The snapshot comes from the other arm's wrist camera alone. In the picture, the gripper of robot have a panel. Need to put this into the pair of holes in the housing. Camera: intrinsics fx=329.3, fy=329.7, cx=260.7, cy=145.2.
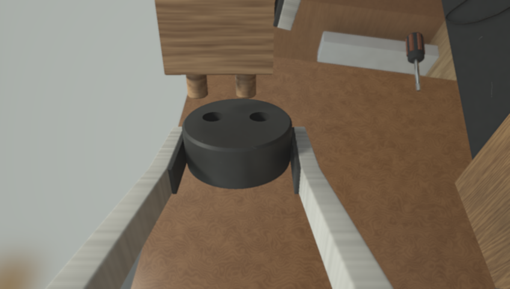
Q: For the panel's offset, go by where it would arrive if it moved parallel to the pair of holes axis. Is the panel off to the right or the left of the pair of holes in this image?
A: The left
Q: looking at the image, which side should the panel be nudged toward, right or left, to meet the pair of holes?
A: right
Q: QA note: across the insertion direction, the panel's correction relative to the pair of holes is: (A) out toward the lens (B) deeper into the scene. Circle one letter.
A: A
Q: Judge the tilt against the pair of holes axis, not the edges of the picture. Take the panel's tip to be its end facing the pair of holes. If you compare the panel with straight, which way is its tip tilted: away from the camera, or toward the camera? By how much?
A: Toward the camera, 4 degrees
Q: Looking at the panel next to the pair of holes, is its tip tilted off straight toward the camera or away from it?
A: Its tip is tilted off toward the camera.
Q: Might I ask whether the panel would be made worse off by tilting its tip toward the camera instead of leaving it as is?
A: Yes
